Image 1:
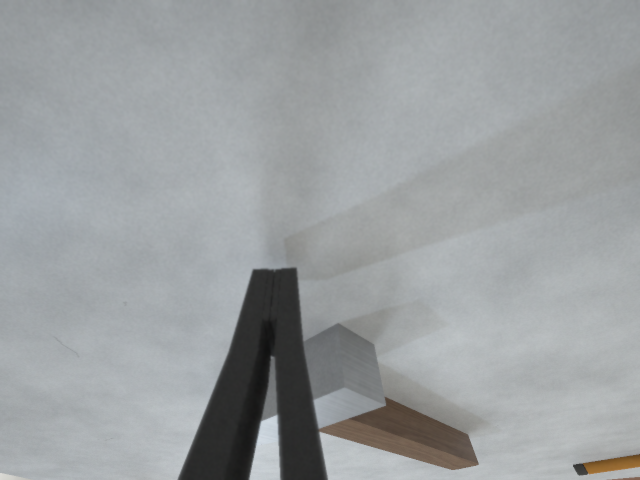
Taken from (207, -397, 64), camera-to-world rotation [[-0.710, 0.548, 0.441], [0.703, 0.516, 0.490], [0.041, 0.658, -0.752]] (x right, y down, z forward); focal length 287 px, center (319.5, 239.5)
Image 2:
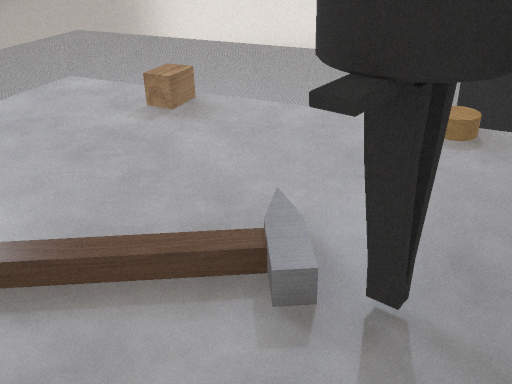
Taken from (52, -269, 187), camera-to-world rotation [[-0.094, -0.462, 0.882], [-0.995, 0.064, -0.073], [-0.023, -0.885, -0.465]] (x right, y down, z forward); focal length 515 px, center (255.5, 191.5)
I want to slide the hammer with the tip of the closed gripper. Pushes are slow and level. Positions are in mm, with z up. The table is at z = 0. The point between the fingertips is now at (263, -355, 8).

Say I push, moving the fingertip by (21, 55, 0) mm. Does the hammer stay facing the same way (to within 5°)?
No.

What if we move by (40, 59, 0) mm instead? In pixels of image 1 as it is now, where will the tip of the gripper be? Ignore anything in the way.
(320, 385)

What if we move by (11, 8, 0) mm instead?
(275, 315)

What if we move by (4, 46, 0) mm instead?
(362, 346)

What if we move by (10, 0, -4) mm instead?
(258, 294)
